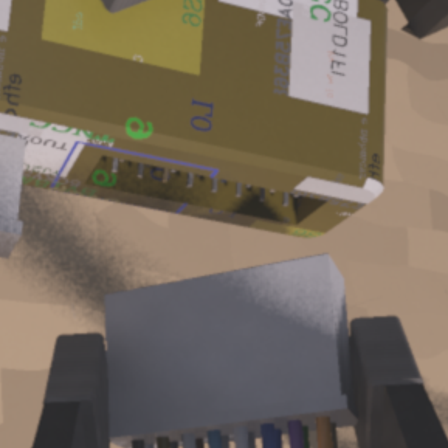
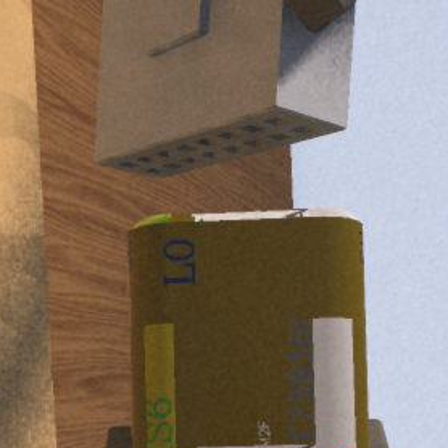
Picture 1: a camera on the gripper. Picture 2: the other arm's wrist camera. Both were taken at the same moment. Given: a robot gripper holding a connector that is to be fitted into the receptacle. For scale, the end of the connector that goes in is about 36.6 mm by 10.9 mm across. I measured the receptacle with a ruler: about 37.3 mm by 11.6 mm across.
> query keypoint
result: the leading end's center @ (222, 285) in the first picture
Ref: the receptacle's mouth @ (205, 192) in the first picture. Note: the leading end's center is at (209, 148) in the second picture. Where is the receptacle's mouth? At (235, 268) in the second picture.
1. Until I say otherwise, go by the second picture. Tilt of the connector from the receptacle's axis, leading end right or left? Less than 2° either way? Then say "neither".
Left
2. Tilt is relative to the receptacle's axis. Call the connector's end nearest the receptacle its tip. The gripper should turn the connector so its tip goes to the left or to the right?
So the tip goes to the right.
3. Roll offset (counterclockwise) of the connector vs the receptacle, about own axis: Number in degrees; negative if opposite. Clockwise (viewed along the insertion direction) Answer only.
40
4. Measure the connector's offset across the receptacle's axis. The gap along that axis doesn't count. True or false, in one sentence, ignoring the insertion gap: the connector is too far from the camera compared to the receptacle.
False, it is not too far from the camera.
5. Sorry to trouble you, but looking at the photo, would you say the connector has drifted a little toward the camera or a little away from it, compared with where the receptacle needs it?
toward
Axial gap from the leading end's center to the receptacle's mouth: 13.8 mm
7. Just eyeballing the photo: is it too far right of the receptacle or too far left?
It's too far left.
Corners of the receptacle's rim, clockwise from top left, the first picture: (102, 155), (328, 200), (296, 225), (83, 184)
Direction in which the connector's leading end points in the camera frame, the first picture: [-0.03, -0.96, 0.28]
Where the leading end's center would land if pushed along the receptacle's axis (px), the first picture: (227, 204)
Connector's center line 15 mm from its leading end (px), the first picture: (227, 374)
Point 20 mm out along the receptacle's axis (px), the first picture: (197, 312)
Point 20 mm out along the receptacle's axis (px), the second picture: (231, 114)
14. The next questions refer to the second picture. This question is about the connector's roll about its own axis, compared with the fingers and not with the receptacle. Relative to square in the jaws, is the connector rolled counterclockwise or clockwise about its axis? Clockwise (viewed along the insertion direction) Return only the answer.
Counterclockwise
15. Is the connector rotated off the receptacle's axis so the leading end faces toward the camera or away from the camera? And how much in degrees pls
5° away
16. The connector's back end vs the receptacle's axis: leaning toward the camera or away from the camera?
Toward
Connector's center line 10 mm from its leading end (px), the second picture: (214, 67)
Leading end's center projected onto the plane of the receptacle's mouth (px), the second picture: (212, 259)
